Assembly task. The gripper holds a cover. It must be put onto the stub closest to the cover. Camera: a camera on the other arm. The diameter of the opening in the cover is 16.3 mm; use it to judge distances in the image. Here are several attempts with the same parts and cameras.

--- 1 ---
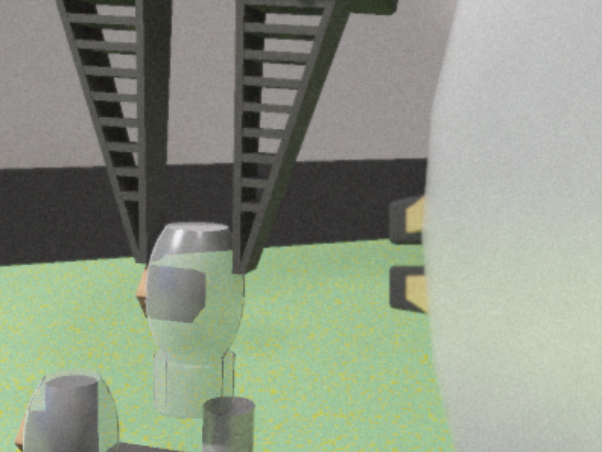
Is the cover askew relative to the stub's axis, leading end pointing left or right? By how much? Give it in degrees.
0 degrees
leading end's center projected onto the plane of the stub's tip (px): (194, 404)

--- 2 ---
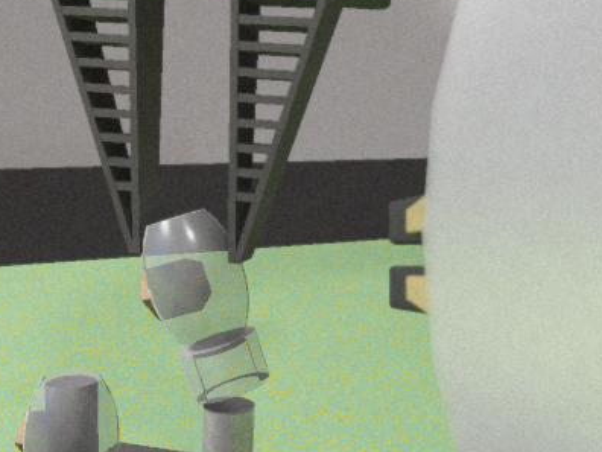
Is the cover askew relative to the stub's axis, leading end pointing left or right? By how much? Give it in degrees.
19 degrees right
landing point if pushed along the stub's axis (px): (232, 403)

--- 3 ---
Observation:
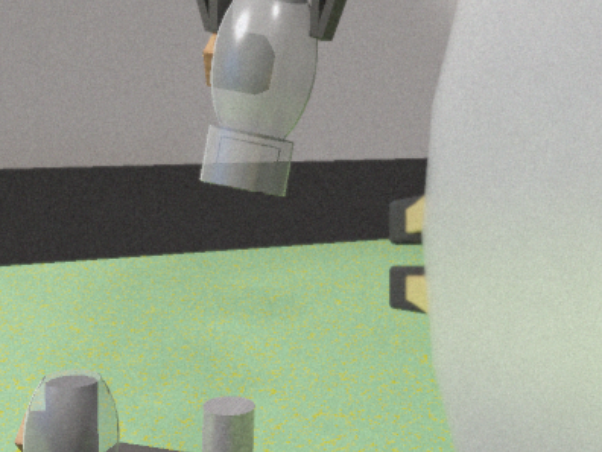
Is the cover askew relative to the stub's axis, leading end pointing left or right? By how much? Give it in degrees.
8 degrees left
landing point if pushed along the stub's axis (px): (235, 412)

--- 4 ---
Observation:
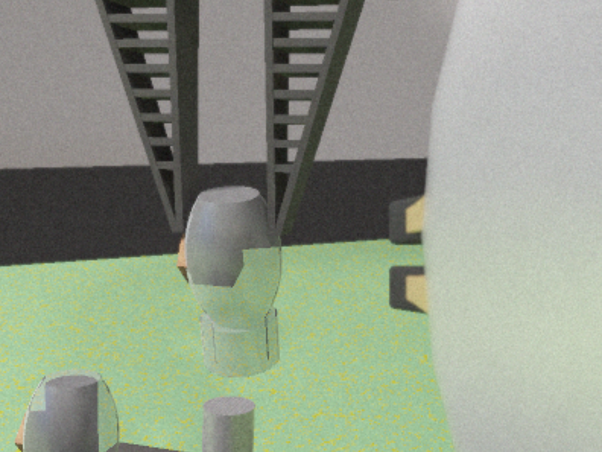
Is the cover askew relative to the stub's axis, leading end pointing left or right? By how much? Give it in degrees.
6 degrees right
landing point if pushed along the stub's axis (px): (241, 391)

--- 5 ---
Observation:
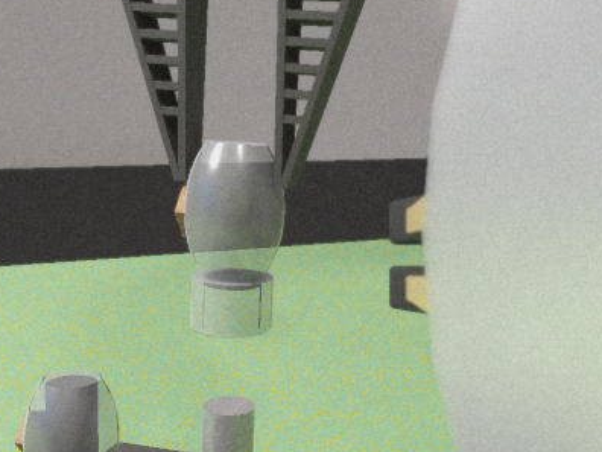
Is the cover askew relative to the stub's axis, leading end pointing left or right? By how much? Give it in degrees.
0 degrees
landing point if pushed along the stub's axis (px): (229, 405)

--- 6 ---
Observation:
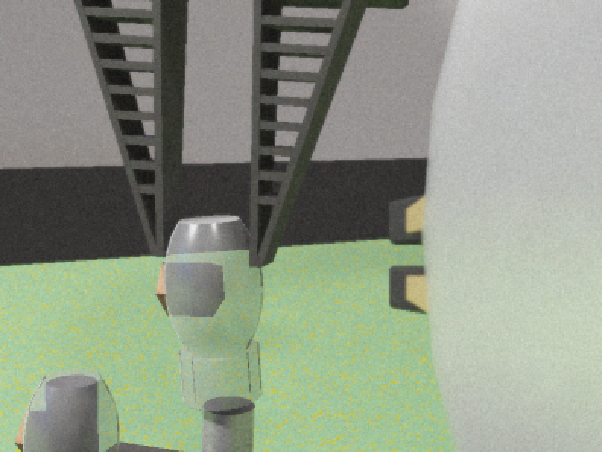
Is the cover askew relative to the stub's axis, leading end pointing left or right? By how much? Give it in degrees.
6 degrees right
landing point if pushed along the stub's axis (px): (223, 404)

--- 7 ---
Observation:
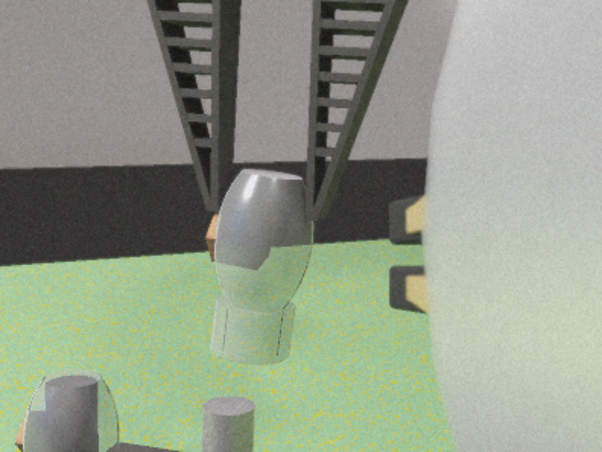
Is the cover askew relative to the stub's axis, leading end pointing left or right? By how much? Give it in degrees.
5 degrees left
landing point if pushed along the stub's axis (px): (248, 402)

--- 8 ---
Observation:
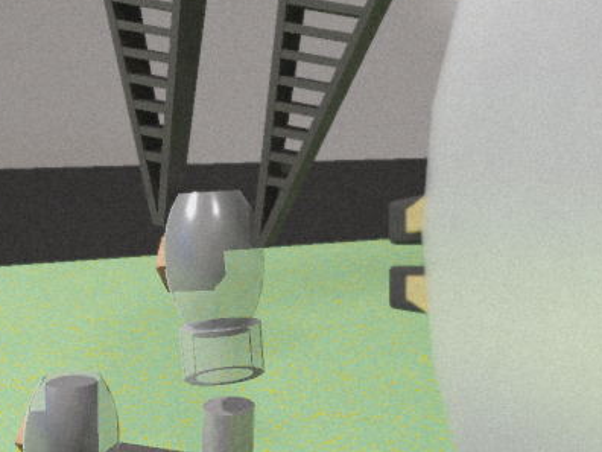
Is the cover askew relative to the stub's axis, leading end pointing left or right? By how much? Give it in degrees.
6 degrees right
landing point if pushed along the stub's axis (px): (223, 409)
